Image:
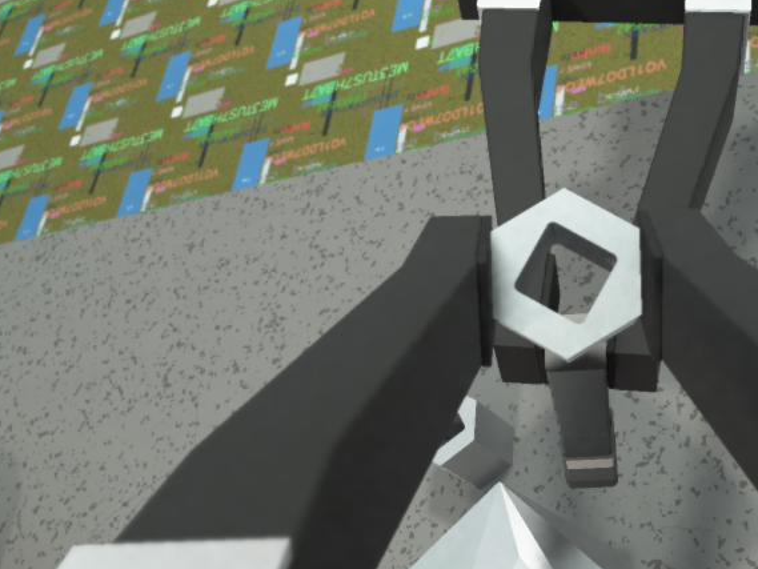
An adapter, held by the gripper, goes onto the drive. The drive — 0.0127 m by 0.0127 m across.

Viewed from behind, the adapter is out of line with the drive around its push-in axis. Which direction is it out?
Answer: Clockwise
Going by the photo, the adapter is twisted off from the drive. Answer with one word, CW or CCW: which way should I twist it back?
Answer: CCW
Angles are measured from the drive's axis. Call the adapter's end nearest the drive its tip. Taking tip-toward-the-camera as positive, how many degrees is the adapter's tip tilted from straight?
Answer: -19.5 degrees
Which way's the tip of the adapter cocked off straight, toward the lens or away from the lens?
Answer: Away
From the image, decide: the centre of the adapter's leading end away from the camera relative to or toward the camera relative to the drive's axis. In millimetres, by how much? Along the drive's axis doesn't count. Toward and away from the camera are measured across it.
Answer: 2 mm away
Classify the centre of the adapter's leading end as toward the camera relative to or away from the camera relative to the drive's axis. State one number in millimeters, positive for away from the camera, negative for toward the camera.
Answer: +2
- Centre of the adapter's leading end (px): (568, 288)
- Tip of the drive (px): (574, 342)
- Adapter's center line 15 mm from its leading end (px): (566, 280)
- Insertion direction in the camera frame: [0.08, 0.45, 0.89]
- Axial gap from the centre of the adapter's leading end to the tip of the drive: 23 mm
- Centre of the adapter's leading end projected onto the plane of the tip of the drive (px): (574, 333)
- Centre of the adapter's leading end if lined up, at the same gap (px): (568, 296)
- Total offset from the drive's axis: 2 mm
